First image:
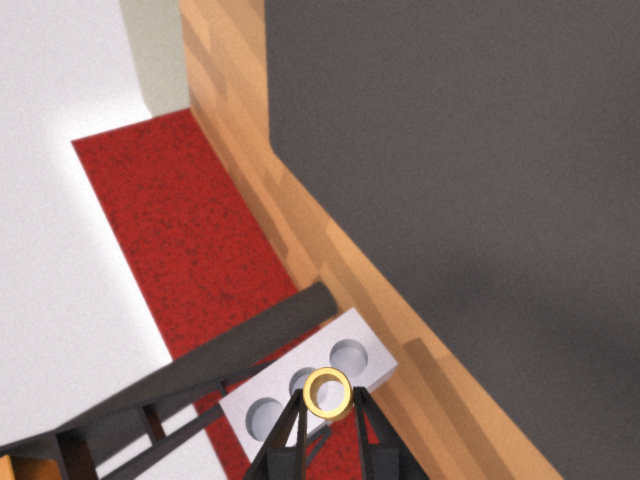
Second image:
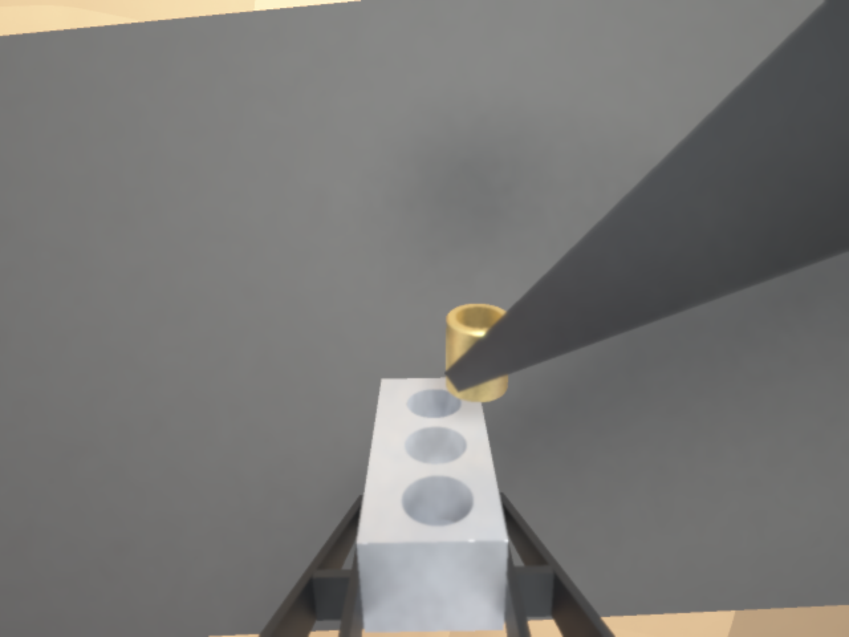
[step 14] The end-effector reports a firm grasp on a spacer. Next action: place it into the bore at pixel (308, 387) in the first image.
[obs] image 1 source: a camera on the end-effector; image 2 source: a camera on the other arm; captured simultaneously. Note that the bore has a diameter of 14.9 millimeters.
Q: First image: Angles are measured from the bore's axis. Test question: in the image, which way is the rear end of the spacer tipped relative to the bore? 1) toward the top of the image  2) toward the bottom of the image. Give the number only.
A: 2
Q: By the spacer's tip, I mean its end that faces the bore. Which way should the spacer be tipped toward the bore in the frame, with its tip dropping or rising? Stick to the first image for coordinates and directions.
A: dropping
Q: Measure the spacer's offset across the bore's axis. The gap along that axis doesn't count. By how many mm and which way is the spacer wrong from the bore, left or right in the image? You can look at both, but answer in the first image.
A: 9.2 mm right
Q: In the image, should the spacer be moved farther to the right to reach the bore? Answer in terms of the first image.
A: No
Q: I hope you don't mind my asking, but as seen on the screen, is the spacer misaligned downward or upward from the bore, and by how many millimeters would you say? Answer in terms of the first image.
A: Downward, 5.7 mm
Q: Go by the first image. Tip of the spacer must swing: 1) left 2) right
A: 1
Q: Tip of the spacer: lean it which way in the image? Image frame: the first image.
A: Left
